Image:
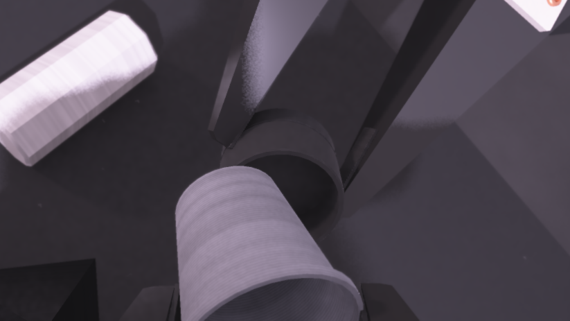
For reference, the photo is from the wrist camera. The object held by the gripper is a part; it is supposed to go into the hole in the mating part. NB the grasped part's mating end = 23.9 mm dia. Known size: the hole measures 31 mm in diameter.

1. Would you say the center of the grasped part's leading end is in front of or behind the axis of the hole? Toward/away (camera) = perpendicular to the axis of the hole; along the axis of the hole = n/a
in front
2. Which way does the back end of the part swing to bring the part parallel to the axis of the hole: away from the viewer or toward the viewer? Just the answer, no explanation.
toward
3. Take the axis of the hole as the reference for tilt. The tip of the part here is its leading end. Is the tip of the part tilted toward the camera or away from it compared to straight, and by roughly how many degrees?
Toward the camera, 8°
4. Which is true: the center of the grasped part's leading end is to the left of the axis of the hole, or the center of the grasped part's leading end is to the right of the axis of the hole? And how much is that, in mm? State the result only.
left, 12.7 mm
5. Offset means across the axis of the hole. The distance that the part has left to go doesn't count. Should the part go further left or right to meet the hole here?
right
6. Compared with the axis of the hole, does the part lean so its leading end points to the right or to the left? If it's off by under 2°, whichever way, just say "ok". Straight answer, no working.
left
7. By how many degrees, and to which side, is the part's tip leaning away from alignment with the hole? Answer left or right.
17 degrees, left
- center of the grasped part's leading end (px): (228,207)
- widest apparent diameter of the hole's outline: 117 px
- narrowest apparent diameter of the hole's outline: 95 px
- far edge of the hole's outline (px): (278,250)
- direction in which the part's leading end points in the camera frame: [-0.30, -0.56, 0.77]
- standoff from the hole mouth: 16.0 mm
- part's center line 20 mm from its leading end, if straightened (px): (222,270)
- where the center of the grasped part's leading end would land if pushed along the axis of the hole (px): (231,168)
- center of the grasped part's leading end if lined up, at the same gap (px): (282,245)
